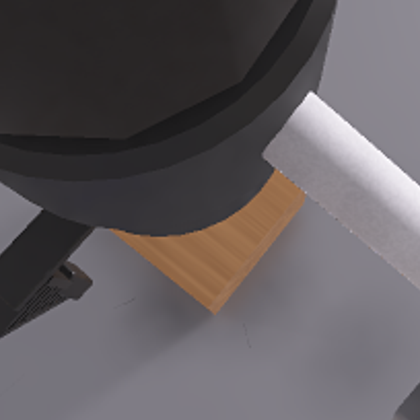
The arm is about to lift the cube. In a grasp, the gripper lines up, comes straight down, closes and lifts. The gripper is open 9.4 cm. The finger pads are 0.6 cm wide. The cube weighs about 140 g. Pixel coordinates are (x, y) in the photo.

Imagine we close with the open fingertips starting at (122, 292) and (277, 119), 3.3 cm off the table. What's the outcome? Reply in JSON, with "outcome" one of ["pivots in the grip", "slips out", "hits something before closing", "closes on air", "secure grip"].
{"outcome": "secure grip"}
